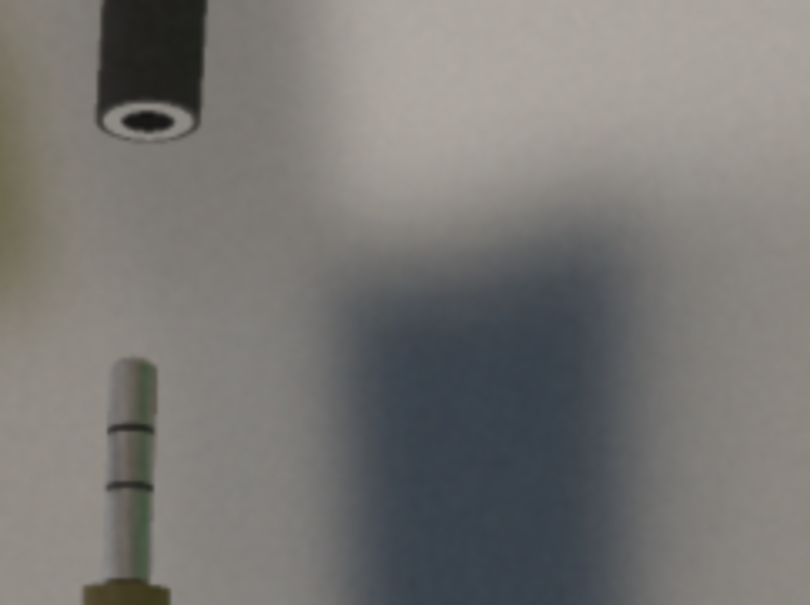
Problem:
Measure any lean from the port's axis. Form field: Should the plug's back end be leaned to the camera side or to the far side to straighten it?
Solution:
The back end should be leaned 5° to the far side.
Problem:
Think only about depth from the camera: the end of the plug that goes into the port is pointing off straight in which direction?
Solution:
Away from the camera
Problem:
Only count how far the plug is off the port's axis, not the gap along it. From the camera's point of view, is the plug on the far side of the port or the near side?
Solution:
The far side
